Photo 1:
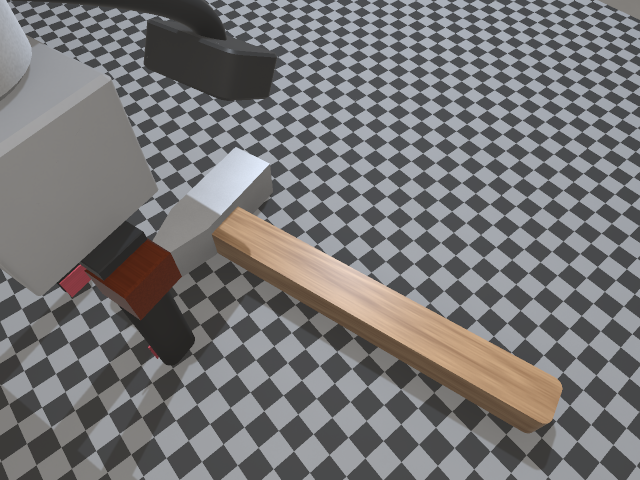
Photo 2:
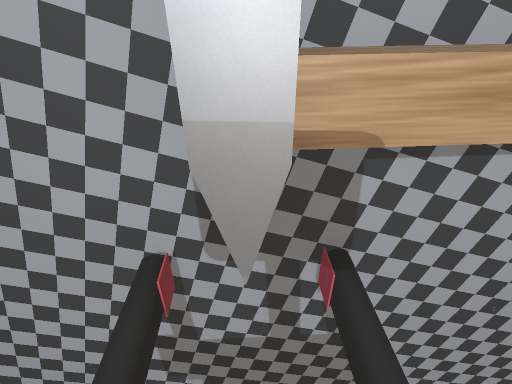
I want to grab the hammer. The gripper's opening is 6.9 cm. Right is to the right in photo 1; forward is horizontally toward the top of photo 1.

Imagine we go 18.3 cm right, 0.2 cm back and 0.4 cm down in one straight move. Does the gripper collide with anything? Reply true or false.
true
